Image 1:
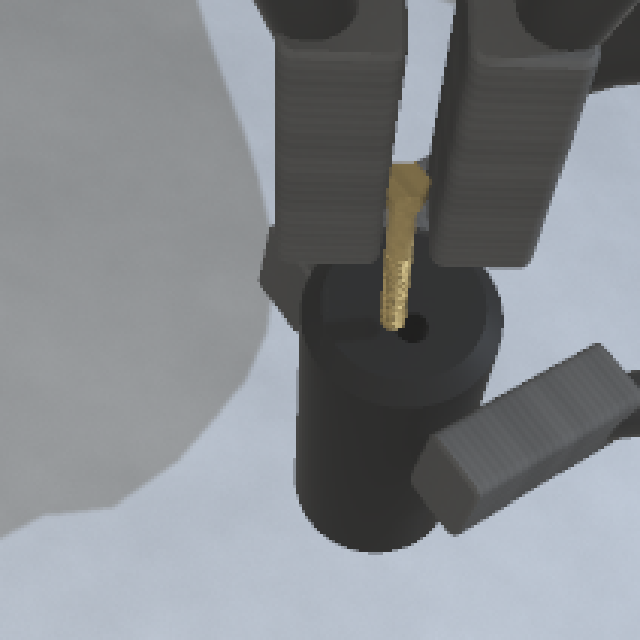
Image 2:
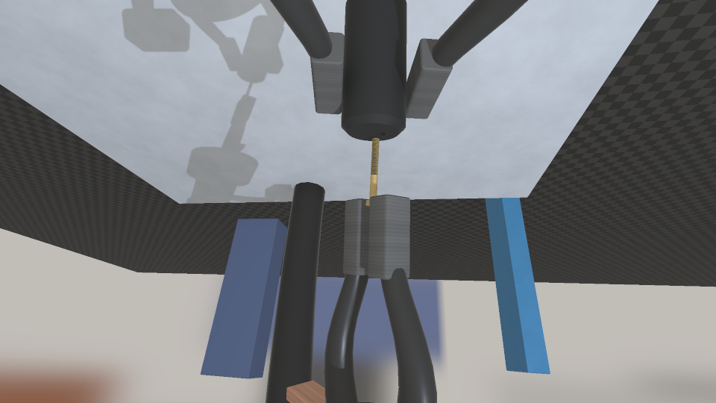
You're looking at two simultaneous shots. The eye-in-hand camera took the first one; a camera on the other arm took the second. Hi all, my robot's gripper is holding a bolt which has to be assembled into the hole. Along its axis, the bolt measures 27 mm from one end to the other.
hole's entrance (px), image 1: [412, 327]
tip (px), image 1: [392, 319]
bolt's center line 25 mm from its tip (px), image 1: [404, 192]
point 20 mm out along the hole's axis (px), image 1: [431, 232]
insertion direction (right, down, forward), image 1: [-0.07, 0.29, 0.95]
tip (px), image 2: [375, 139]
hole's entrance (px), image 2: [380, 134]
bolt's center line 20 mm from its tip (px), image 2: [373, 188]
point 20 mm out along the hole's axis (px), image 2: [379, 183]
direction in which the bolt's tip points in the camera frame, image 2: [0.05, -0.99, 0.10]
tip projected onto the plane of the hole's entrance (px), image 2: [376, 135]
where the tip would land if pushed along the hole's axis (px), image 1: [391, 325]

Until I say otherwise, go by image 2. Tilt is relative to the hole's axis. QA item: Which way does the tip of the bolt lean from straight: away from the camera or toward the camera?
The tip leans 2° toward the camera.

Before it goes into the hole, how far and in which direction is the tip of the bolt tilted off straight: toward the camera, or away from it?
2° toward the camera

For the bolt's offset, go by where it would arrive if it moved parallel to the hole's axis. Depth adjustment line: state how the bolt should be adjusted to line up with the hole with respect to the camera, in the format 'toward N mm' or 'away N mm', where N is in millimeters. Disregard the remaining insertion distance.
toward 2 mm

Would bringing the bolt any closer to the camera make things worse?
No

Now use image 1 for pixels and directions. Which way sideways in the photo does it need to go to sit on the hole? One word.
right

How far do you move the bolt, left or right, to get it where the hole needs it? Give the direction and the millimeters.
3 mm right
